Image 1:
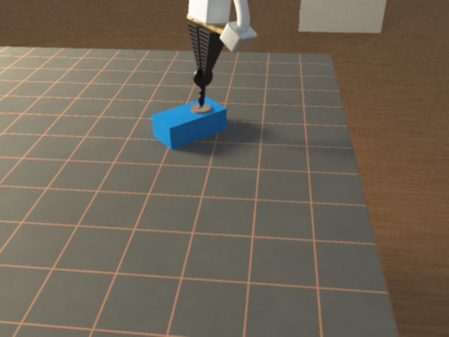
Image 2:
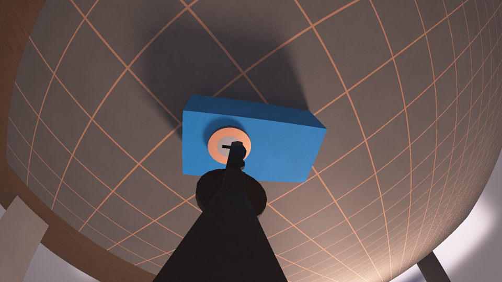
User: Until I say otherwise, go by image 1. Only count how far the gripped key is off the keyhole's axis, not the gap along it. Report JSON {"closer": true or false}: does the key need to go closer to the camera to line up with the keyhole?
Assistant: {"closer": false}

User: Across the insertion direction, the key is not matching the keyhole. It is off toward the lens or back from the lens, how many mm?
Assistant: Toward the lens, 8 mm.

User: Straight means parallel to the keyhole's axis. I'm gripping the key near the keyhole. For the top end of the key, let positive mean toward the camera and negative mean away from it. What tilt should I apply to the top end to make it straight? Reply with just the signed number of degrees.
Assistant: 4

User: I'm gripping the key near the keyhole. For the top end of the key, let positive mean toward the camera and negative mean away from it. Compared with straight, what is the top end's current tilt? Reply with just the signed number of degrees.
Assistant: -4

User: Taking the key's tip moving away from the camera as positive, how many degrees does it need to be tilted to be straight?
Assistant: 4°

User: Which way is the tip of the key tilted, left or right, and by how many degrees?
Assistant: Left, 7 degrees

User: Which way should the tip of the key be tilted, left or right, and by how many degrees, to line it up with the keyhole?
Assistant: Right, 7 degrees

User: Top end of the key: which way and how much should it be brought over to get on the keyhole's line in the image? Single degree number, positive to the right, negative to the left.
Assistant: -7°
